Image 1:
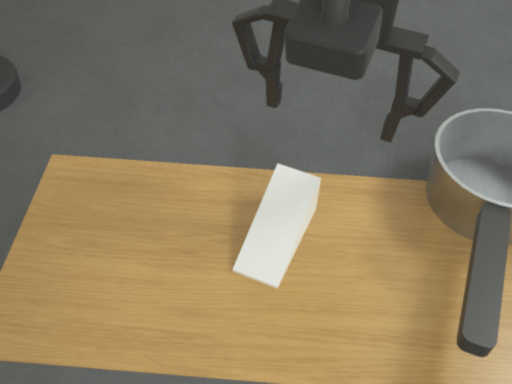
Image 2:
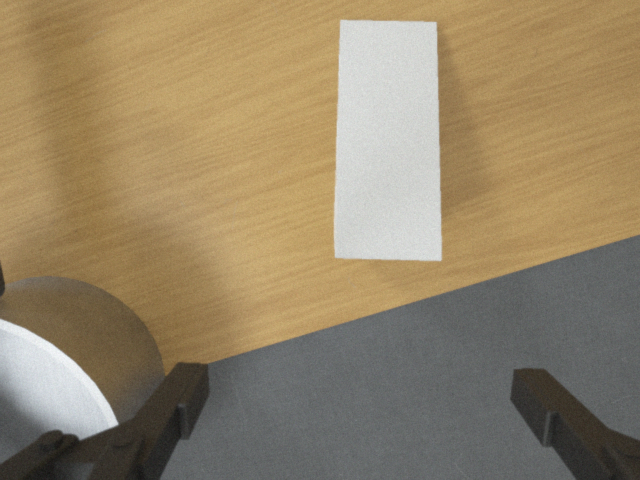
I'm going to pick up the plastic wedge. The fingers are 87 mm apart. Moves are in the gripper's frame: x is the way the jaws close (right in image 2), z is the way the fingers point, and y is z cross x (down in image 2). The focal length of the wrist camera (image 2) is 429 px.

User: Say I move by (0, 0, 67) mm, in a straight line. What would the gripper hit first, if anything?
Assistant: Nothing

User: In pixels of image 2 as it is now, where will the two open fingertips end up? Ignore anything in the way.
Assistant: (250, 295) and (447, 298)

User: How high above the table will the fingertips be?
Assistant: 16 mm

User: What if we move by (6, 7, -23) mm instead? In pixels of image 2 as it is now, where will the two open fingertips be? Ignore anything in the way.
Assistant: (210, 456) and (572, 463)

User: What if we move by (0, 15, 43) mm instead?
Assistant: (240, 353) and (461, 356)
